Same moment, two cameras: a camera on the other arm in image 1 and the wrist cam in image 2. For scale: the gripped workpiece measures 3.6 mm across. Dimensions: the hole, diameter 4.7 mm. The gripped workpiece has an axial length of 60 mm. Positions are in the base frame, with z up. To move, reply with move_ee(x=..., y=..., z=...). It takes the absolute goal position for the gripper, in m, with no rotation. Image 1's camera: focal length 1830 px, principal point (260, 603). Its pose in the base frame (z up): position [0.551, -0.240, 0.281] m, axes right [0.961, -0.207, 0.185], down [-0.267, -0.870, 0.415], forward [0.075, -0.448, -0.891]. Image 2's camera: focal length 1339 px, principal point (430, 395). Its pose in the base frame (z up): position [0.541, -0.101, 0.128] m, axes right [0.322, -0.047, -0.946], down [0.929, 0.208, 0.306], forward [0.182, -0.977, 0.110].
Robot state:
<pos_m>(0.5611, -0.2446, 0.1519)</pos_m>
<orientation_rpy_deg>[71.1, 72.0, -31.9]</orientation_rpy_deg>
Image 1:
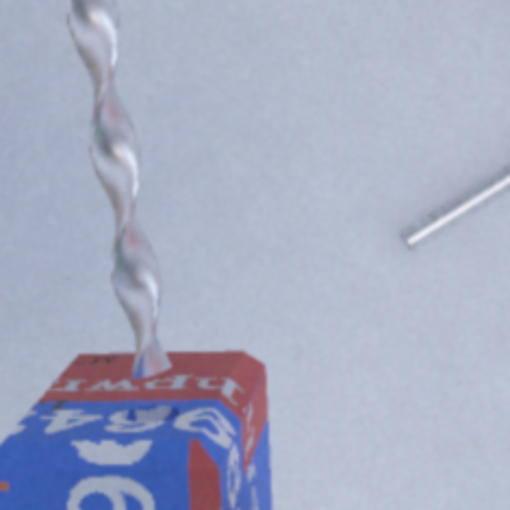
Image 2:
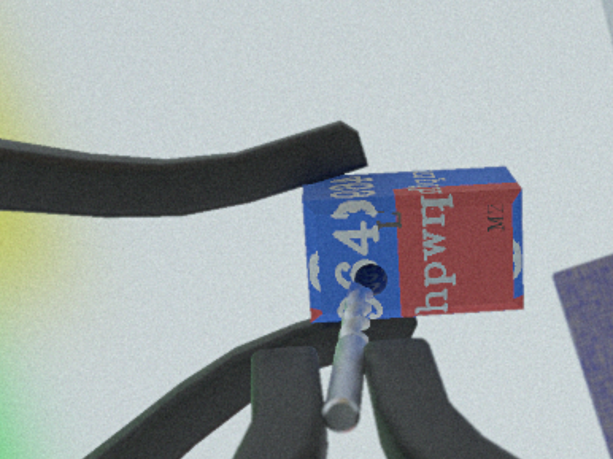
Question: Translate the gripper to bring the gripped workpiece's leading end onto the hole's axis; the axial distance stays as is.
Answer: move_ee(x=0.5610, y=-0.2447, z=0.1503)
